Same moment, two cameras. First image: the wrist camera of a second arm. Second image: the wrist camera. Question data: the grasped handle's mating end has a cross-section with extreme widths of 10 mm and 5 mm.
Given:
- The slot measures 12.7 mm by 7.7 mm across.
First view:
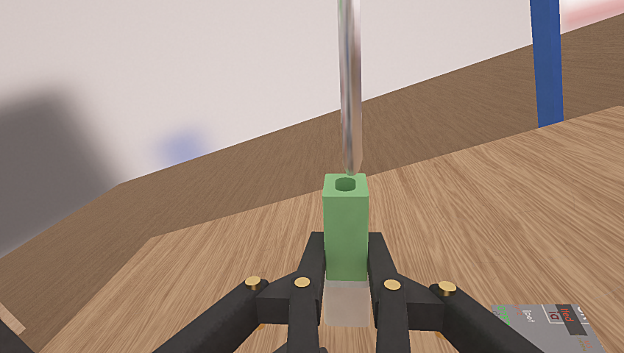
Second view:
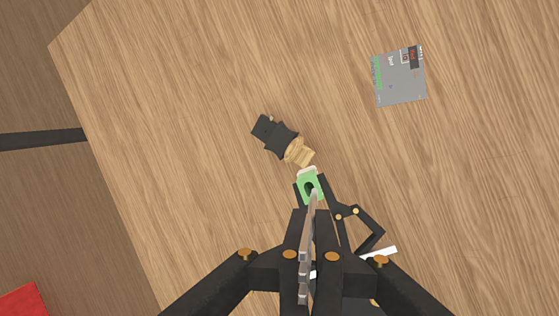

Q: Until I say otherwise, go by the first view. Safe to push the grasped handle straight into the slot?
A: No. Tilt the grasped handle's tail end 2° nearer to the camera, pivoting on its leading end. Twist it 21° anticlockwise, as seen from its tail end. Shift the grasped handle 2.8 mm to the left and 3.2 mm further from the camera. Then push it straight in.
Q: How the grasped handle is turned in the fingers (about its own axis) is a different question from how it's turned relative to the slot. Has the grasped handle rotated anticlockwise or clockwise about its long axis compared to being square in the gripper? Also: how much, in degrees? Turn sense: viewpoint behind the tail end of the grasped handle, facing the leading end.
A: 0°
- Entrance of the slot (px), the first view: (345, 184)
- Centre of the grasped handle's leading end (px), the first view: (352, 172)
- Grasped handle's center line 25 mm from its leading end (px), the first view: (351, 99)
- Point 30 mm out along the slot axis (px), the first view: (344, 101)
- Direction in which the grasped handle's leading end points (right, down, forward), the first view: [0.07, 0.94, 0.34]
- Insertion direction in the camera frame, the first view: [0.05, 0.92, 0.38]
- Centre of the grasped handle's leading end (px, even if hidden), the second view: (314, 193)
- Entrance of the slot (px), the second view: (309, 189)
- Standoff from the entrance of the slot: 5.7 mm
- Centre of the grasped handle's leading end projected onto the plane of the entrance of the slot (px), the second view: (314, 192)
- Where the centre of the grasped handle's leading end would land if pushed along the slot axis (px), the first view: (353, 187)
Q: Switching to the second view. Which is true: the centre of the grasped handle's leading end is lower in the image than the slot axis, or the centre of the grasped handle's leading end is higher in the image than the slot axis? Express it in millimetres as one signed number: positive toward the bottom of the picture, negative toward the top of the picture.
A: 2.0
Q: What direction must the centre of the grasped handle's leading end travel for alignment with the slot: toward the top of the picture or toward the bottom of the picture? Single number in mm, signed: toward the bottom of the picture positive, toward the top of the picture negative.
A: -2.0
